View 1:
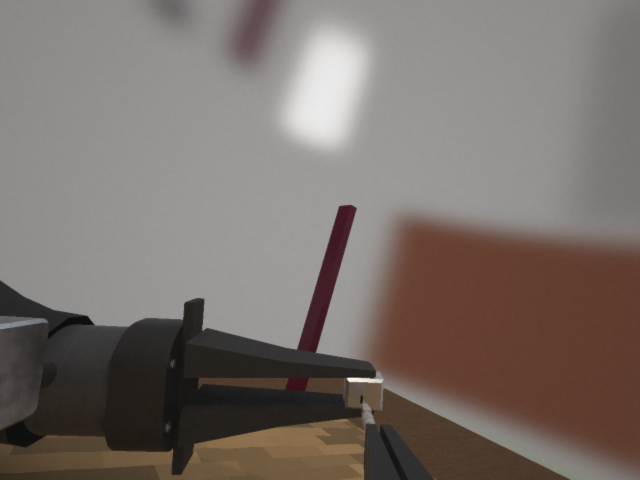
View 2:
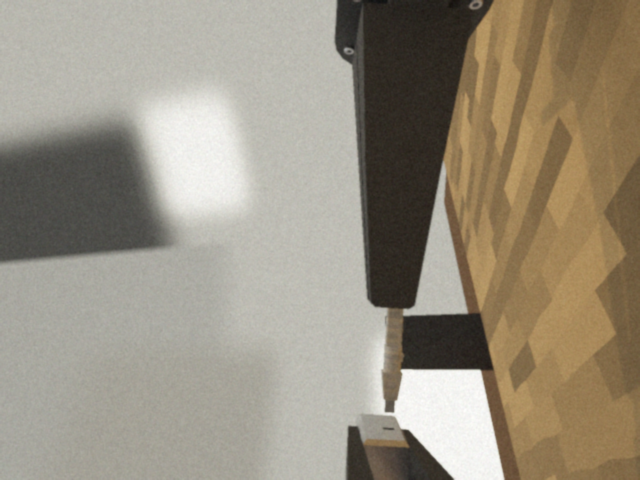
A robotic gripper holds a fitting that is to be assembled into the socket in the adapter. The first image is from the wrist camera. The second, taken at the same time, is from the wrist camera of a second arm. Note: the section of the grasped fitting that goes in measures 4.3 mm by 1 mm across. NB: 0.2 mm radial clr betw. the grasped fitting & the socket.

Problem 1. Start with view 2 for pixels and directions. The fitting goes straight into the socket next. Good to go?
Yes. It's lined up and straight, so push it straight in.
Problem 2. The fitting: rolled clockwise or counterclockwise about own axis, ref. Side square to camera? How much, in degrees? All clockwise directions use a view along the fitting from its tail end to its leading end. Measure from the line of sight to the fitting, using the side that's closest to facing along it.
Can't tell exactly from this view: probably between 11° clockwise and 32° counterclockwise. A closer look or another angle would help.
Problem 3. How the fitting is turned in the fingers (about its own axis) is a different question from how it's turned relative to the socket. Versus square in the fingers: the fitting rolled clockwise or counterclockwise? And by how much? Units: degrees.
Unclear from this view: somewhere between 9° clockwise and 23° counterclockwise. I'd look again from closer, or from another side.
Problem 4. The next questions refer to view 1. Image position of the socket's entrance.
(361, 399)
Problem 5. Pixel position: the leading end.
(363, 404)
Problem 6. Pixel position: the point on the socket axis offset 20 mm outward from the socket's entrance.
(366, 415)
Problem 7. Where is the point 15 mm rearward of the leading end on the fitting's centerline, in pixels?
(366, 416)
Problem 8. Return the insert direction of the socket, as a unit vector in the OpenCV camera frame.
[-0.01, 0.05, 1.00]
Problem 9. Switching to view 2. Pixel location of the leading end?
(389, 412)
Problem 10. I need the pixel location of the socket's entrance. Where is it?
(388, 428)
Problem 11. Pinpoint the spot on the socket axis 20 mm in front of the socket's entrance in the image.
(391, 380)
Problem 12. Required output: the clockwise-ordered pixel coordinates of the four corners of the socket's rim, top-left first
(382, 427), (393, 428), (394, 429), (383, 429)
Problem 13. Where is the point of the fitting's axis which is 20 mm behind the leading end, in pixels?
(392, 364)
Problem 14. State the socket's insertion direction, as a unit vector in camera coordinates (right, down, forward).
[-0.06, 1.00, -0.01]
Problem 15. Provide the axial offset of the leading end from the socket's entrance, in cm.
0.67
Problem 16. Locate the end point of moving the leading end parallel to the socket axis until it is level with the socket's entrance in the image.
(388, 428)
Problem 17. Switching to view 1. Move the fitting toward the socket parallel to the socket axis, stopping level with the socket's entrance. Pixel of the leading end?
(361, 399)
